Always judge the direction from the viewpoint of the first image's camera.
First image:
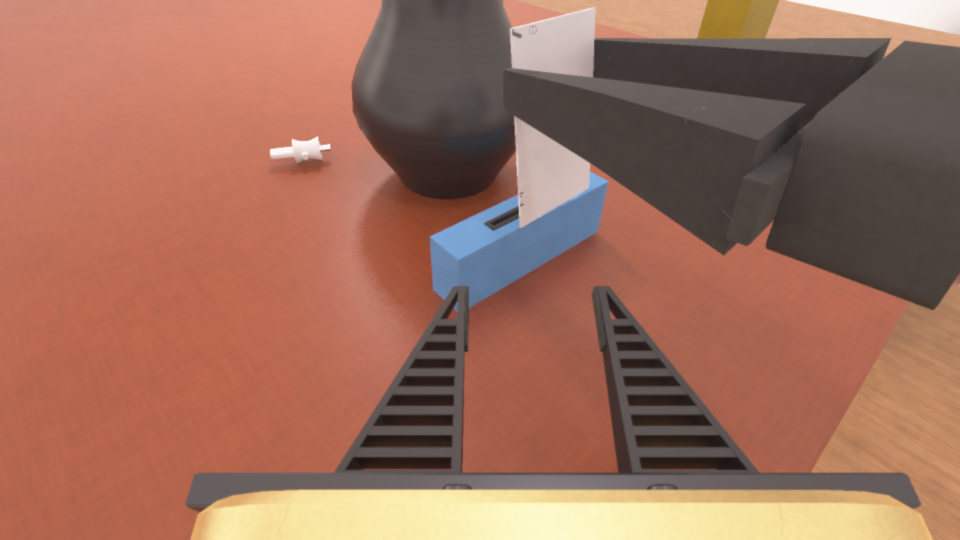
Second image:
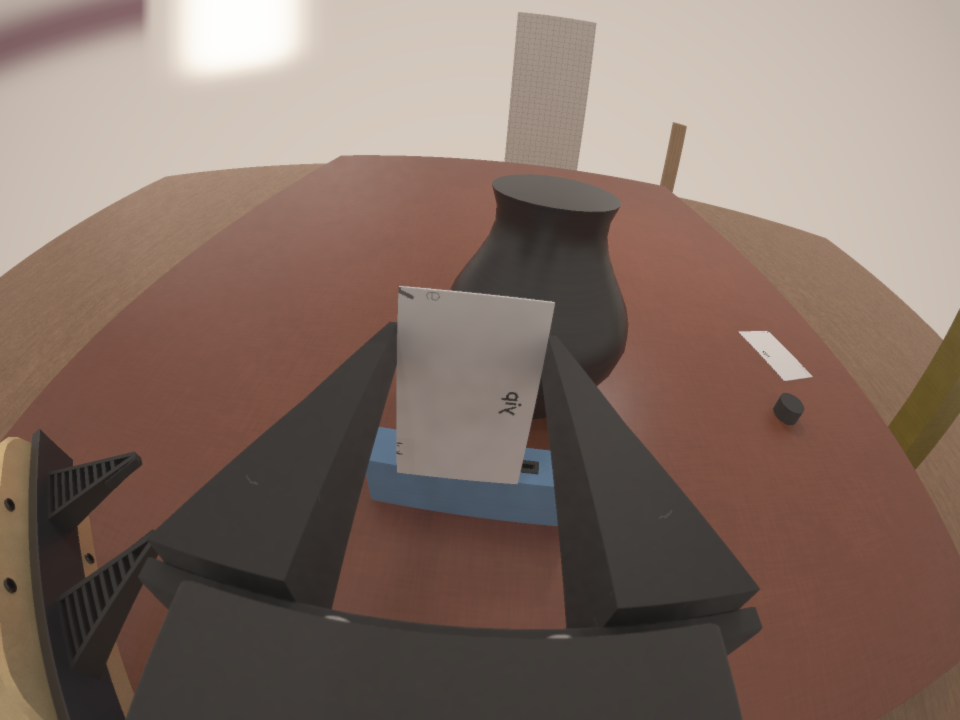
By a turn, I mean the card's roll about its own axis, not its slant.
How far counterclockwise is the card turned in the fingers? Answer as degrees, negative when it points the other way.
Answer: 0
